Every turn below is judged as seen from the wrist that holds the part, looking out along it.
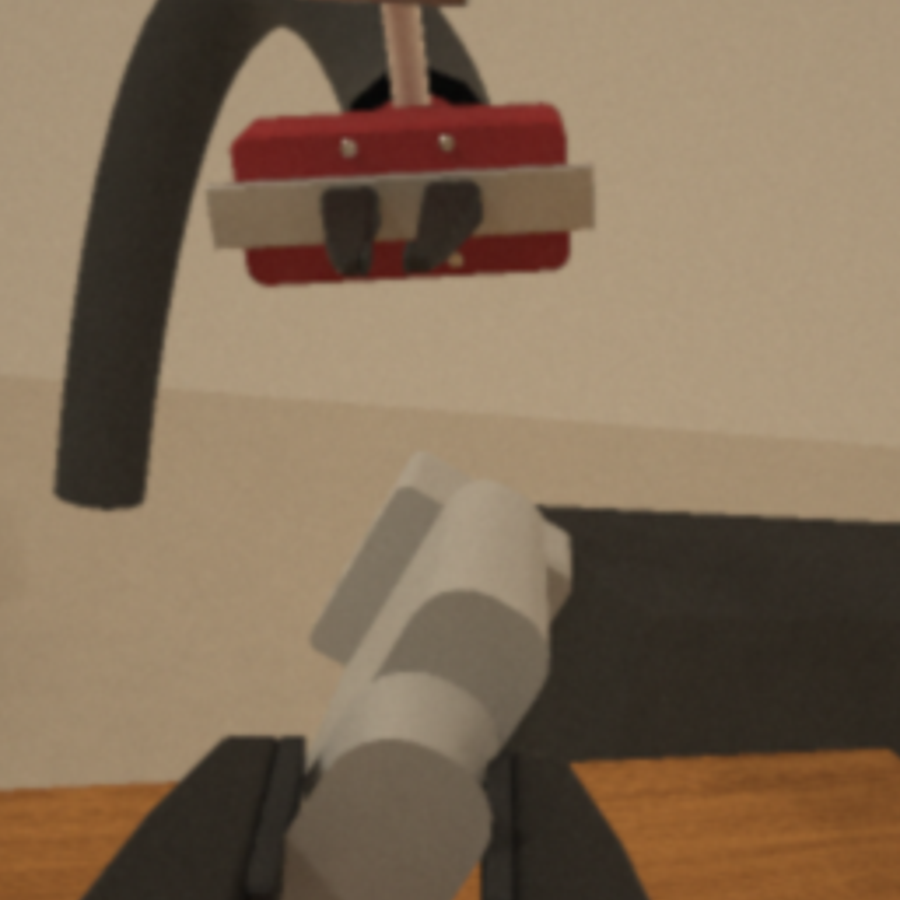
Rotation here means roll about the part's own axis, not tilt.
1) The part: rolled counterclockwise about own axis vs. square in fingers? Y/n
No
